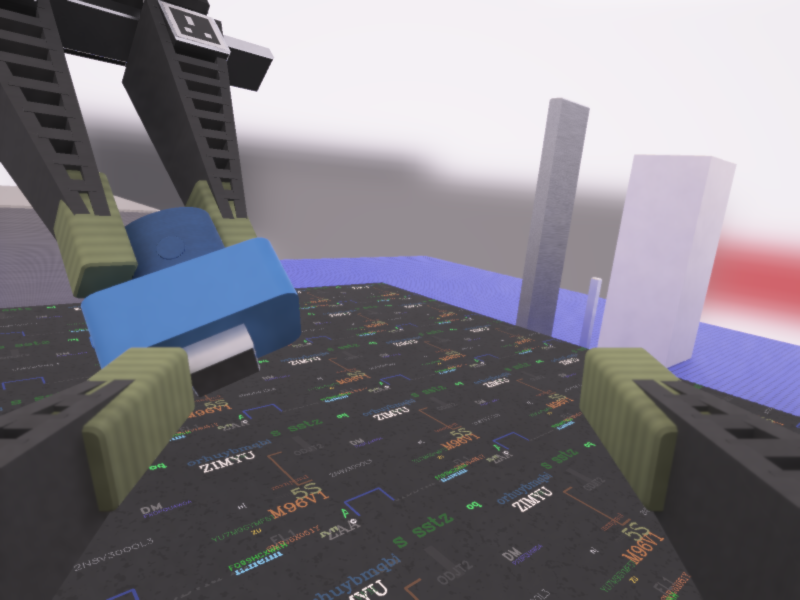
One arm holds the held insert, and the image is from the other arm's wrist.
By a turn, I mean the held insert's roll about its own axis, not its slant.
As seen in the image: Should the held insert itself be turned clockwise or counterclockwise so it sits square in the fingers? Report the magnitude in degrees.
Clockwise, 29°
